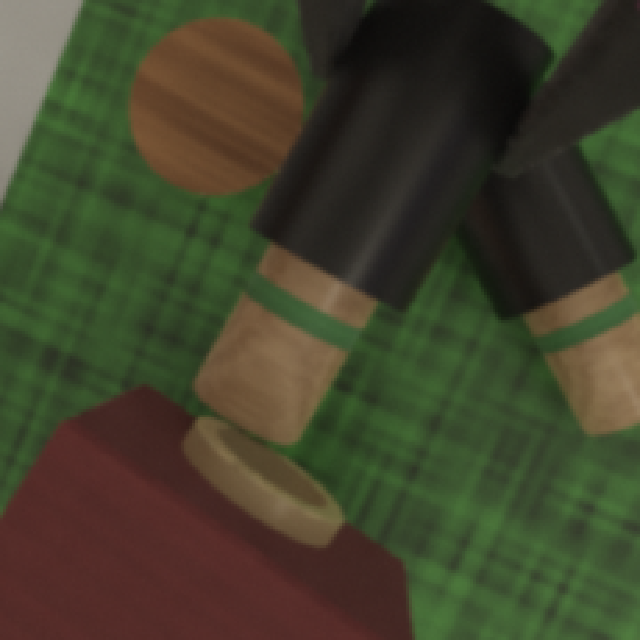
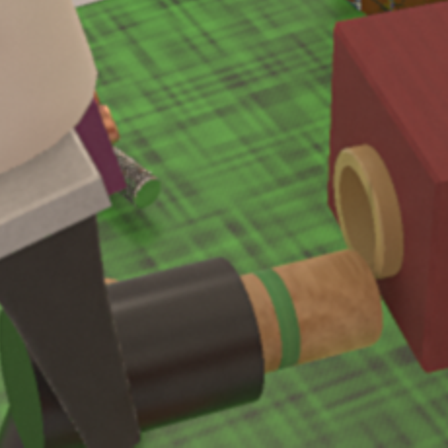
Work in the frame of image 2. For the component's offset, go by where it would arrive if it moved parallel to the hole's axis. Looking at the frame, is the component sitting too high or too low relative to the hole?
Too low
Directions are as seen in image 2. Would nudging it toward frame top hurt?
No
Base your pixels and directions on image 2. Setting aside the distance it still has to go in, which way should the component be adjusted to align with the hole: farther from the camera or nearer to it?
Nearer
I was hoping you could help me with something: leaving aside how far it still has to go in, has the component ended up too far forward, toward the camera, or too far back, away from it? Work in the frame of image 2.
back
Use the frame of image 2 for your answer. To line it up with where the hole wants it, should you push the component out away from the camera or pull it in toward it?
Pull in
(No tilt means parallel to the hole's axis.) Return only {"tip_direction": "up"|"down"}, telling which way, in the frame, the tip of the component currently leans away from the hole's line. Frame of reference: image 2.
{"tip_direction": "up"}
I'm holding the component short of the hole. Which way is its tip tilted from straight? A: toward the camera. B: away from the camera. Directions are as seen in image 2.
B
